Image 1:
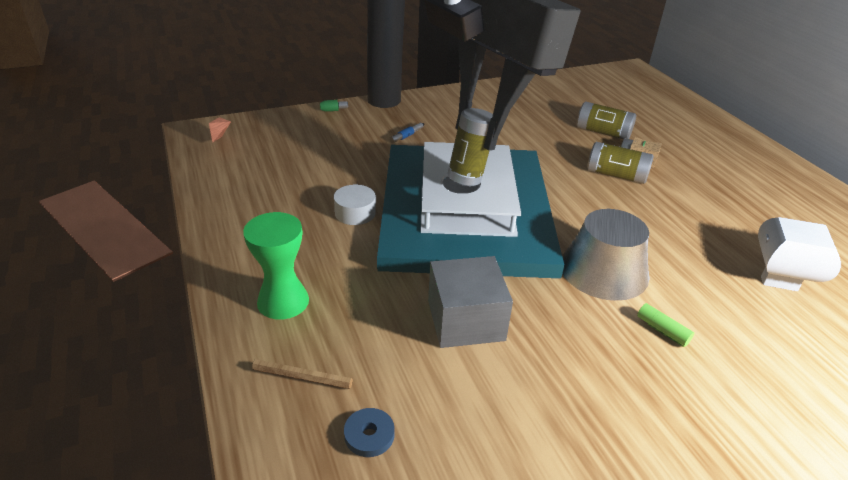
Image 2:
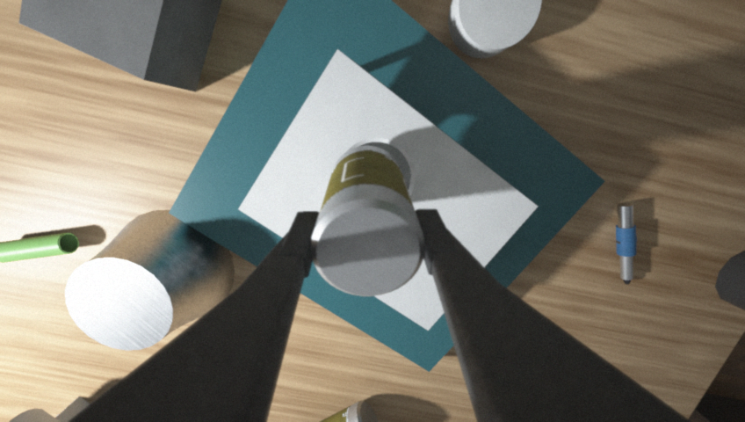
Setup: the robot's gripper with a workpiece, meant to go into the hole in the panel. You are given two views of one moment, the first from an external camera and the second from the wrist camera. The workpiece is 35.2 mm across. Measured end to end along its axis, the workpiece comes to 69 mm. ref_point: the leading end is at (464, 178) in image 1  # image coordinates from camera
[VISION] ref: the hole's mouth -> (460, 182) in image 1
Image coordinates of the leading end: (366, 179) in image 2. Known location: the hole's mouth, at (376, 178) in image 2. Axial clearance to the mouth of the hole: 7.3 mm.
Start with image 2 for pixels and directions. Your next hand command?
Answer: Tilt the workpiece's back end 10° up in the image, pivoting on its leading end. Move the workpiece 5.0 mm right. Then slide it straight in.
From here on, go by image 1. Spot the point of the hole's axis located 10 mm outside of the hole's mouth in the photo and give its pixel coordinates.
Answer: (461, 174)
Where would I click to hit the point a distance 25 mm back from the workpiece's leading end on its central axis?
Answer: (469, 156)
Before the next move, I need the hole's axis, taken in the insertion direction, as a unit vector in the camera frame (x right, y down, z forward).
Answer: [-0.04, 0.78, 0.62]
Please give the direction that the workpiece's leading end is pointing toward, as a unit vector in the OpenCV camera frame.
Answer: [-0.18, 0.83, 0.52]
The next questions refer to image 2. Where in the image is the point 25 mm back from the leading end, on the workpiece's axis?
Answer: (367, 198)
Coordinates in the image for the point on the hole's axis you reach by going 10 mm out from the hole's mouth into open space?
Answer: (376, 181)
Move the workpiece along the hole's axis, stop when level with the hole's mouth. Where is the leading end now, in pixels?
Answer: (366, 177)
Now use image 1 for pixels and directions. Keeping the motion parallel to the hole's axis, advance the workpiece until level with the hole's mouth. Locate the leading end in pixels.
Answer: (463, 184)
